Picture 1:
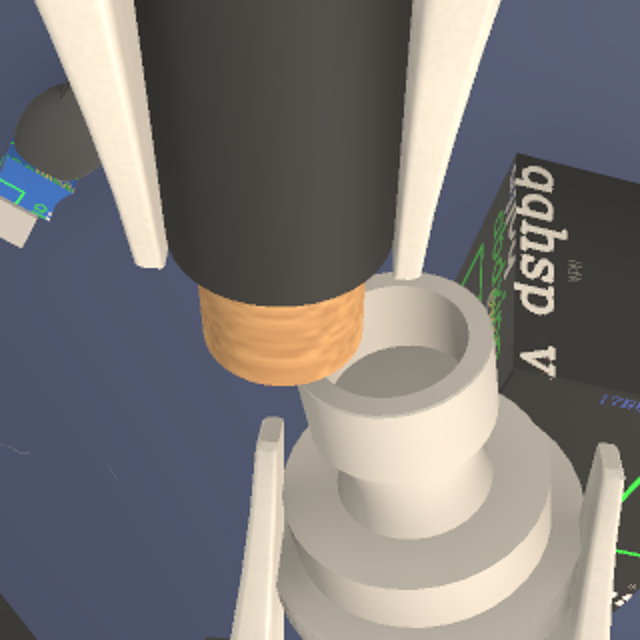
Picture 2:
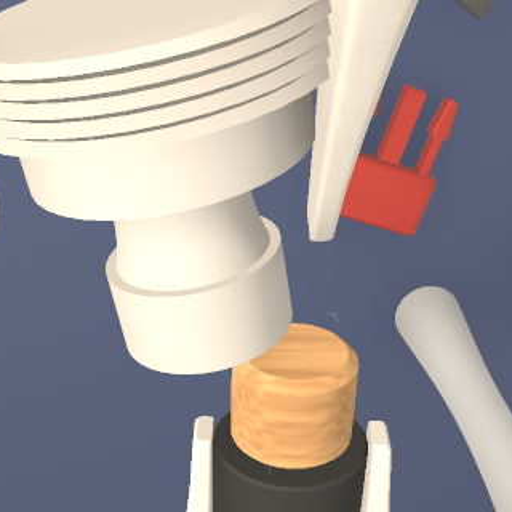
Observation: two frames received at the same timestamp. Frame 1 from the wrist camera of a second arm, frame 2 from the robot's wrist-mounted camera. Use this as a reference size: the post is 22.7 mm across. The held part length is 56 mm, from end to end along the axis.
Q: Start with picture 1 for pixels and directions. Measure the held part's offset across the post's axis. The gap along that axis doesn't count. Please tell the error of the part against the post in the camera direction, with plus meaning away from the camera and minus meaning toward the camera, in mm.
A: +2.7 mm
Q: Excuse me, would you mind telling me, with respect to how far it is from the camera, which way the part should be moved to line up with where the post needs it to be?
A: Nearer the camera
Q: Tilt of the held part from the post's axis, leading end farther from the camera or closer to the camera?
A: Farther
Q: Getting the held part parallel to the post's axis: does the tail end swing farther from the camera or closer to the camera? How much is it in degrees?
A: Farther, 2°
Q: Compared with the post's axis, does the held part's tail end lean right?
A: Yes
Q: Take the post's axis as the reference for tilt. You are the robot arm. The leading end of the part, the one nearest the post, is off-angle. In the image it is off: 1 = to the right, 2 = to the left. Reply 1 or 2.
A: 2
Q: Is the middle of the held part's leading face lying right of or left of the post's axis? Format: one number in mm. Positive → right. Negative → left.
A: 15.7
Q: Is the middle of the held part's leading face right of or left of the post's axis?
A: Right
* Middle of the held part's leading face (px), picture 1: (390, 339)
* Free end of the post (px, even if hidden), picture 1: (283, 335)
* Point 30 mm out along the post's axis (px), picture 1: (287, 461)
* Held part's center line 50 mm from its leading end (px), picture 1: (424, 532)
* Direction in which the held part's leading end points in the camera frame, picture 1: [-0.14, -0.62, -0.77]
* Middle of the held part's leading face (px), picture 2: (208, 325)
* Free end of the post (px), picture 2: (295, 350)
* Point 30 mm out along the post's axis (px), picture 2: (305, 191)
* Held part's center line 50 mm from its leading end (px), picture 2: (146, 44)
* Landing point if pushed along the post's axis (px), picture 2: (208, 339)
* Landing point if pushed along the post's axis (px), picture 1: (392, 326)
